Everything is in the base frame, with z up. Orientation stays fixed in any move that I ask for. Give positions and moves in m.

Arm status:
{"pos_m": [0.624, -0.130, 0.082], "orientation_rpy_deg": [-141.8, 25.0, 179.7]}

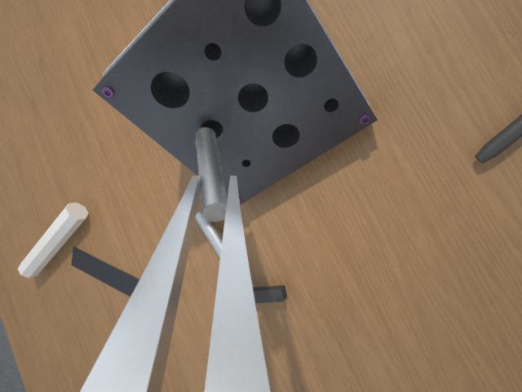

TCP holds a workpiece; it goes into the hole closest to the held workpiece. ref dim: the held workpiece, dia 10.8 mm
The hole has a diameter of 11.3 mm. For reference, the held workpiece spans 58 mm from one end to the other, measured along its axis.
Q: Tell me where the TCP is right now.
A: [0.624, -0.130, 0.082]
